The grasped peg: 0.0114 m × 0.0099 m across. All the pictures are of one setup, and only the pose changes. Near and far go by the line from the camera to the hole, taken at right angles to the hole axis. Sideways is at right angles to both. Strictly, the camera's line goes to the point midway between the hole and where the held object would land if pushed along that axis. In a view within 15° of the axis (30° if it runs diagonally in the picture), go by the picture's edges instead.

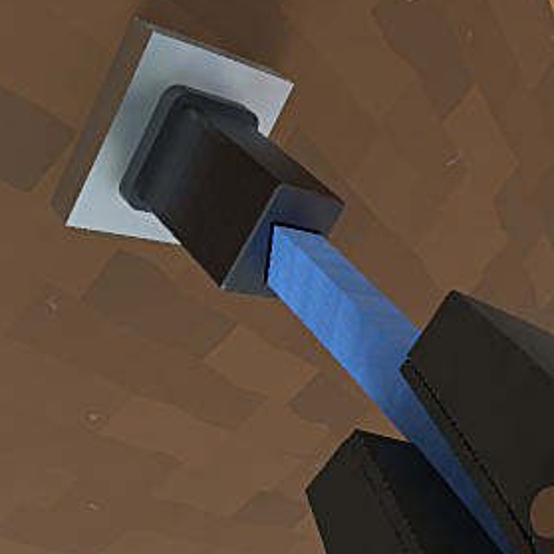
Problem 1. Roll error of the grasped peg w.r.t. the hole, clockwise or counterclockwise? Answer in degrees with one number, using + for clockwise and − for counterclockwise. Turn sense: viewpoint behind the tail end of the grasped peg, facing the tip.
0

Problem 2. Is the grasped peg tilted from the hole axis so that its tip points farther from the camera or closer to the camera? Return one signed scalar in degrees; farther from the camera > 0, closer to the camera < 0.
0

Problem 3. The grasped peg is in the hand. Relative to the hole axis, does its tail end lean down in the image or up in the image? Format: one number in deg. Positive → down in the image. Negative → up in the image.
0
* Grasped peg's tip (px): (287, 247)
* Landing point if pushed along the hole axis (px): (286, 246)

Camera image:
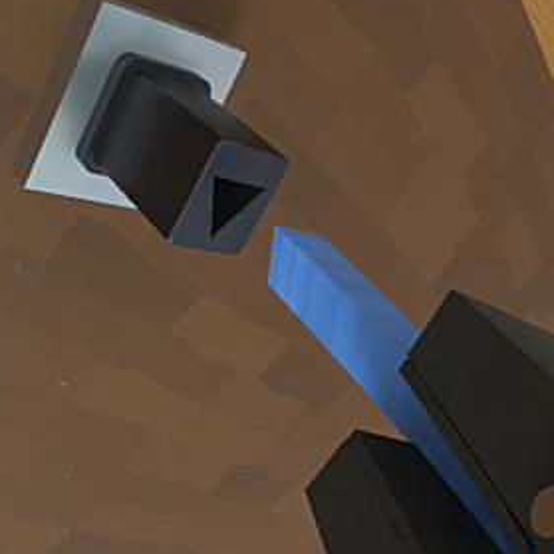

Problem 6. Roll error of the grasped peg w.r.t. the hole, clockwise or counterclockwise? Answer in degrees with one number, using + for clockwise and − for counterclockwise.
0

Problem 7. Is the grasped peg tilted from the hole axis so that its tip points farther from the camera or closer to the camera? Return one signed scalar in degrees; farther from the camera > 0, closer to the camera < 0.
0

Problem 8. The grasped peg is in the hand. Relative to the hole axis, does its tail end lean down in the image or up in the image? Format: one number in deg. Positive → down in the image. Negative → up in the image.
0
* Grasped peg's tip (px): (287, 247)
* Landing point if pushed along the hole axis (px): (245, 207)

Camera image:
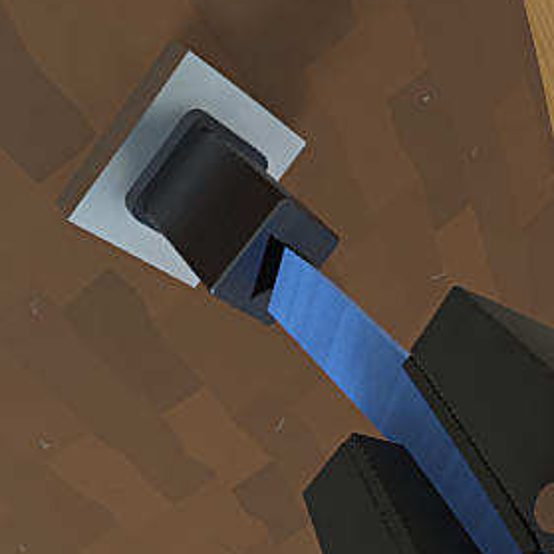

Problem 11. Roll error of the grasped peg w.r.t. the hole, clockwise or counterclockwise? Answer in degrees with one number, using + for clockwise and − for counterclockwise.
1

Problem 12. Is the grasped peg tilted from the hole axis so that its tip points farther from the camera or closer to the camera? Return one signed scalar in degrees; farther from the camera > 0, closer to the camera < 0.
2

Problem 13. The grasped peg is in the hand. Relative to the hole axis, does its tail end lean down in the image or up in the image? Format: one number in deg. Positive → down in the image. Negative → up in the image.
-3
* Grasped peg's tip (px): (292, 276)
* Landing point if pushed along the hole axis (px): (286, 271)

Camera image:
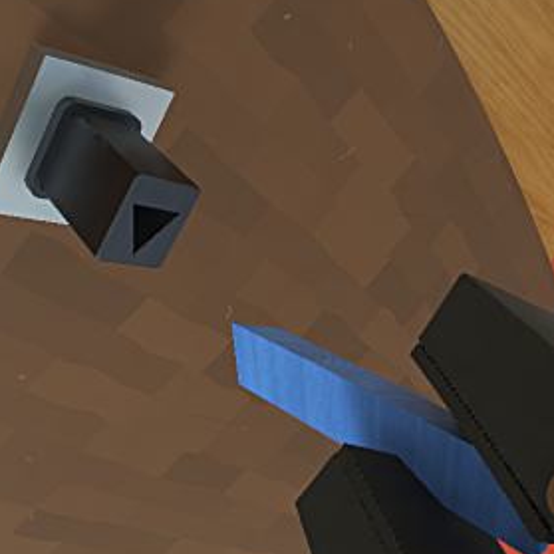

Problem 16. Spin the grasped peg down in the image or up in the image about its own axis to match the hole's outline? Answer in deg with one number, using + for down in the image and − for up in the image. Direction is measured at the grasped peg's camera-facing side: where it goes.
0

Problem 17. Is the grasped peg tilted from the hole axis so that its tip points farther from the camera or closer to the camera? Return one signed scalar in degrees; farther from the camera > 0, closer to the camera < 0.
13

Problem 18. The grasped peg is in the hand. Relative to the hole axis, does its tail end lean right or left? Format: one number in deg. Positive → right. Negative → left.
16
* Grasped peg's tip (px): (249, 344)
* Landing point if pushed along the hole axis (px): (142, 223)

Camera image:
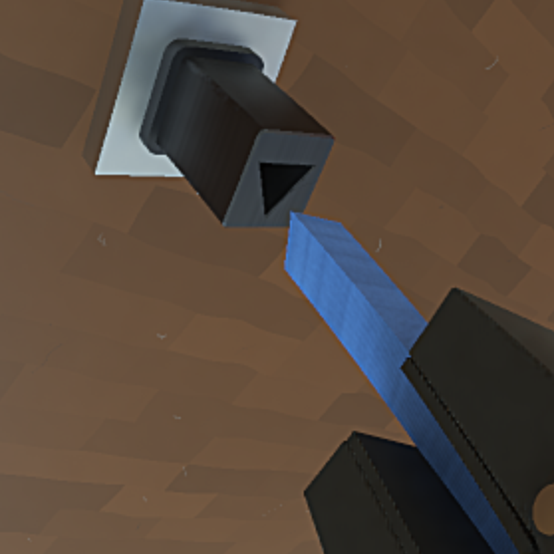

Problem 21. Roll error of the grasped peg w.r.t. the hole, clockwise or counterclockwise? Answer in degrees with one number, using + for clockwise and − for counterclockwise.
10

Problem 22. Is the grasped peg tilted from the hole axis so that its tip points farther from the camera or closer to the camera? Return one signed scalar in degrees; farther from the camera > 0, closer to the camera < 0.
0

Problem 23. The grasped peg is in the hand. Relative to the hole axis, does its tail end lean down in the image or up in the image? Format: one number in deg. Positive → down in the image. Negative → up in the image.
0
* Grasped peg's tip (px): (304, 233)
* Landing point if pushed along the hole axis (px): (259, 182)

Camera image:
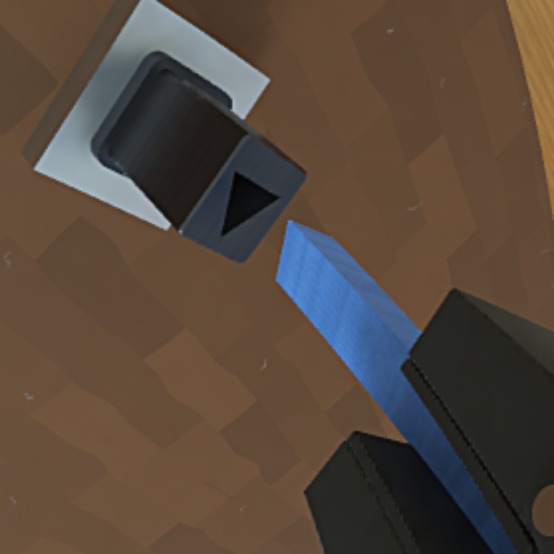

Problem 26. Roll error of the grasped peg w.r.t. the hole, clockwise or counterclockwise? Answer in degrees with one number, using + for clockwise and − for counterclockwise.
-6

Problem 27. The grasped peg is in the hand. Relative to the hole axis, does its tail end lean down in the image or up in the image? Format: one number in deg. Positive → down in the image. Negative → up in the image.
2
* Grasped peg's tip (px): (298, 245)
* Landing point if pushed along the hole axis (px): (266, 214)

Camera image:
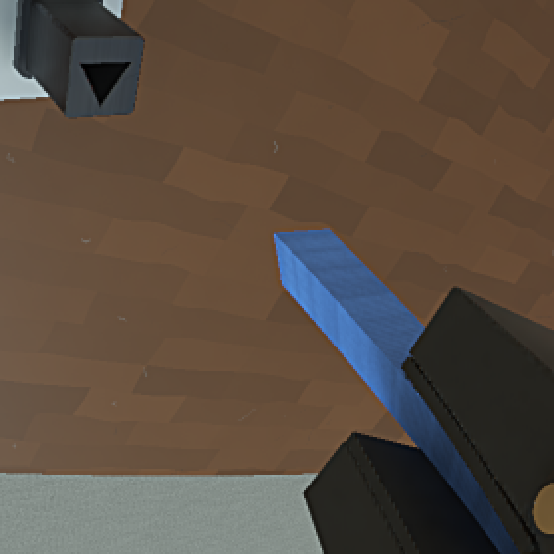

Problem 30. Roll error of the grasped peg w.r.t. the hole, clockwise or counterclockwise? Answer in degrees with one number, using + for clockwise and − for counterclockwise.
4

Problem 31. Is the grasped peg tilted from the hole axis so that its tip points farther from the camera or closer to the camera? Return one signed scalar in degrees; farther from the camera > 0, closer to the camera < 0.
-1

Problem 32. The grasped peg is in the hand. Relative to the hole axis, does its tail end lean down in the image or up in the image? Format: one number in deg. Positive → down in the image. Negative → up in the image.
-1
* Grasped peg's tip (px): (294, 248)
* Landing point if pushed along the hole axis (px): (115, 68)

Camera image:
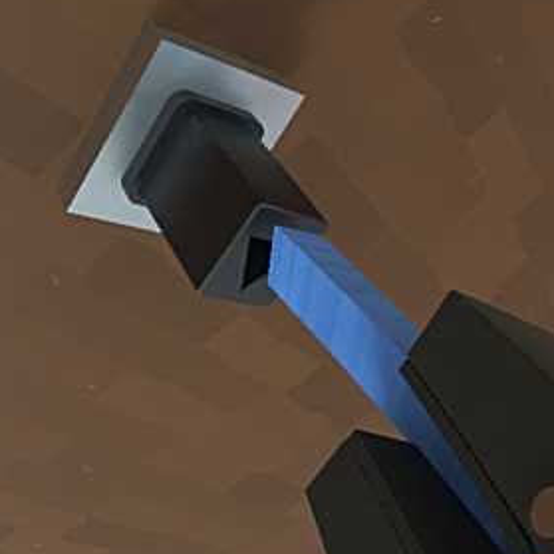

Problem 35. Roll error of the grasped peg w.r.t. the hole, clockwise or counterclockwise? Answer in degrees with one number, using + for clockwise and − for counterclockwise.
0

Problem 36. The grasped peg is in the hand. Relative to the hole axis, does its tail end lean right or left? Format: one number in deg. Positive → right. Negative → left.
8
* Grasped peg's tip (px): (287, 247)
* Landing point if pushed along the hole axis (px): (276, 232)
